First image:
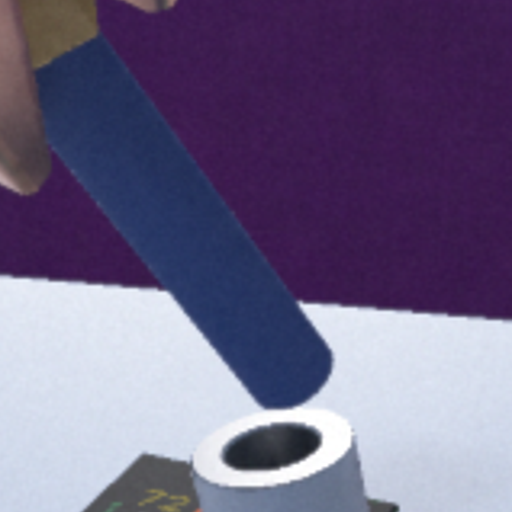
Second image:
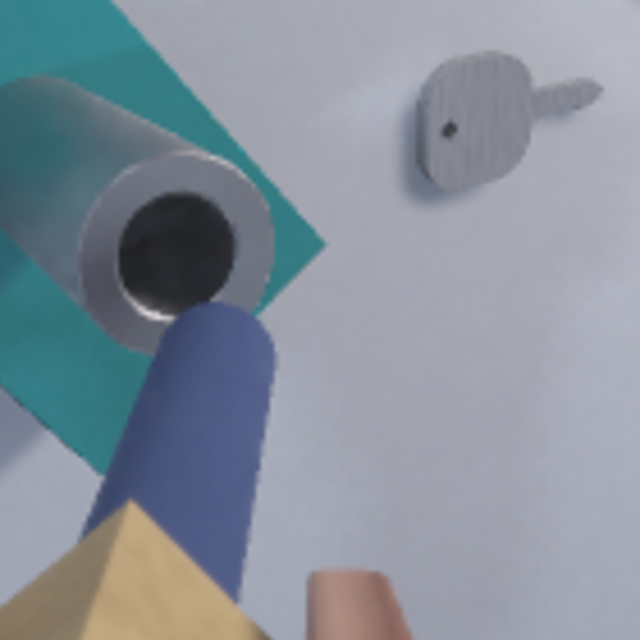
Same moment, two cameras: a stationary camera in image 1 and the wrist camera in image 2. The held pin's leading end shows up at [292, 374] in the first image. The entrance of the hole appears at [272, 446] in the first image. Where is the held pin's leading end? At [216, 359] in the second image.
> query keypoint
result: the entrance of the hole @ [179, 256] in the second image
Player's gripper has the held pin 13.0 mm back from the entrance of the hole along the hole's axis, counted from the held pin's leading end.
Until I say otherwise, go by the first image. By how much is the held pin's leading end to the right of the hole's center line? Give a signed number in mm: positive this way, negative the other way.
4.8

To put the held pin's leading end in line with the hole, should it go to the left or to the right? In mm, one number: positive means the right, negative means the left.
-4.8

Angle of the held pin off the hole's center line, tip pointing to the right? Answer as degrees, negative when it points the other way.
20

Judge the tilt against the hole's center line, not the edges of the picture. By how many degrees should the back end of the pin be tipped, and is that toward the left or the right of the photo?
20°, toward the right.

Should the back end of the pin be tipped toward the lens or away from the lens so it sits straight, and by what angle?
Away from the lens, 18°

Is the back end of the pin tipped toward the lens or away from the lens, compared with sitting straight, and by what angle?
Toward the lens, 18°

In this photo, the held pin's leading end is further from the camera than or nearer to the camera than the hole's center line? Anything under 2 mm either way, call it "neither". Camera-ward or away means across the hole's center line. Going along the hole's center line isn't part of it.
Nearer

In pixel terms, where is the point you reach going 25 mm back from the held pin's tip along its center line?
[200, 253]

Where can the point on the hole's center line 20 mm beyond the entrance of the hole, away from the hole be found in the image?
[245, 318]

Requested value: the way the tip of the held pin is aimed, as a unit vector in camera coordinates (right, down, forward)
[0.45, 0.54, 0.71]

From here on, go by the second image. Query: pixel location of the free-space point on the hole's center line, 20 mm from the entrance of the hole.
[248, 306]

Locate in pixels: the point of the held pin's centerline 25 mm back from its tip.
[191, 449]

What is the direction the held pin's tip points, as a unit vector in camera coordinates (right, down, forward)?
[-0.01, -0.22, 0.98]

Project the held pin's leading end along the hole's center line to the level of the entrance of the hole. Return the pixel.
[174, 323]

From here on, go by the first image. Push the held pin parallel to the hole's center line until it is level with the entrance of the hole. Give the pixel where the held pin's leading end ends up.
[309, 458]
